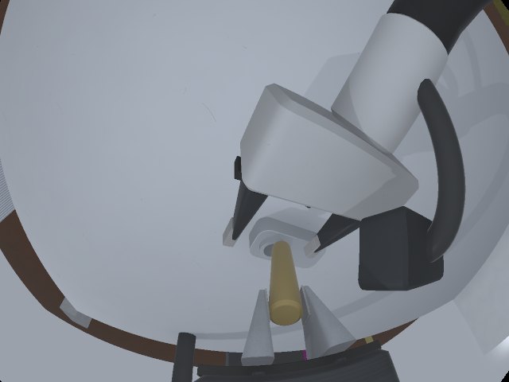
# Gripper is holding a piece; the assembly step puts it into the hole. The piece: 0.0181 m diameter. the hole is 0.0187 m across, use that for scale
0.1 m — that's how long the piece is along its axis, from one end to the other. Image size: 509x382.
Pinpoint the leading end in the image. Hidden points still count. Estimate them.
(281, 248)
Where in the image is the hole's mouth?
(272, 250)
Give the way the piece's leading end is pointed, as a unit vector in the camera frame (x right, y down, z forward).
[0.12, -0.06, 0.99]
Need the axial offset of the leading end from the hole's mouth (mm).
5.9 mm
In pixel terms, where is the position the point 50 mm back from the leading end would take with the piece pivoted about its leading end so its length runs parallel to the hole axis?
(290, 291)
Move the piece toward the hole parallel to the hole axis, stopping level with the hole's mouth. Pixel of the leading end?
(280, 244)
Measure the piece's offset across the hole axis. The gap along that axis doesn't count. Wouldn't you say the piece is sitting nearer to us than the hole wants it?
Yes
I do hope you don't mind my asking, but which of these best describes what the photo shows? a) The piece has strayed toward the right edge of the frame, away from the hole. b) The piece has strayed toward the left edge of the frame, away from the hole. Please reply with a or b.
a
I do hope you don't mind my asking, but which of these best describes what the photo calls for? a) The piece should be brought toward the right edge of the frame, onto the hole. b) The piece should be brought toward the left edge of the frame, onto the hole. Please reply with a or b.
b
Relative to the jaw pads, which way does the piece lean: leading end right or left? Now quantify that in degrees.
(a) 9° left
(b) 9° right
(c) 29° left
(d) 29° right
b
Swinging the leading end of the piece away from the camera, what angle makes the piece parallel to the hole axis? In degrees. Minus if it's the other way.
-26
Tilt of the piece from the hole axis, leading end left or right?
right
